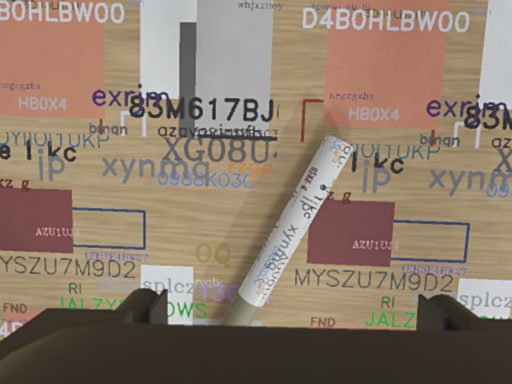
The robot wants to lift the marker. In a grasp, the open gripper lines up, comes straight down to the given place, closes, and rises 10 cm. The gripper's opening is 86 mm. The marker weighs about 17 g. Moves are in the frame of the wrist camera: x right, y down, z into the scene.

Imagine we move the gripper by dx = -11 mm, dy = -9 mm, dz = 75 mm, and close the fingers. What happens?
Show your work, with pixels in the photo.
Open fingertips: [182, 248] and [333, 251]
Their height above the table: 5 mm
Way in: clear.
The fingers overlap it by 11 mm from their tips.
Width at the pads: 23 mm
Once gripped, the pads press on it head-on.
Weight: about 17 g
Center of mass: [276, 253], 1 mm horizontally from the middle of where it's gripped
The pads can hold that.
Answer: It's held firmly, and lifts cleanly.

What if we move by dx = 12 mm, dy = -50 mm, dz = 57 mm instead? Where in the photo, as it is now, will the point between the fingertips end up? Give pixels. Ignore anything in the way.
[302, 175]

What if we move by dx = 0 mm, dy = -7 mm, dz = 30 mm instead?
[283, 272]

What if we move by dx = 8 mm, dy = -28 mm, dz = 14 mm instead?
[308, 227]
